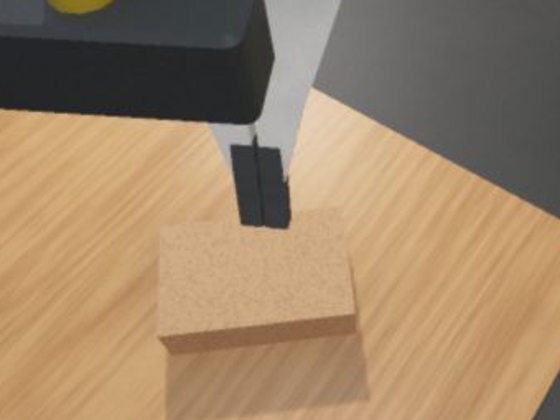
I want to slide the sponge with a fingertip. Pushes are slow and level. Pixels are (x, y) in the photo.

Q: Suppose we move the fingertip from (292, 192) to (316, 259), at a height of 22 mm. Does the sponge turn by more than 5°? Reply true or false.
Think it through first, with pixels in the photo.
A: In the photo, it goes mostly down.
The center of mass is at (258, 279). Projected to the push's height, it's at (256, 273).
The push's line passes right of the center of mass.
Pushing down, right of the center of mass, turns it clockwise.
Answer: true
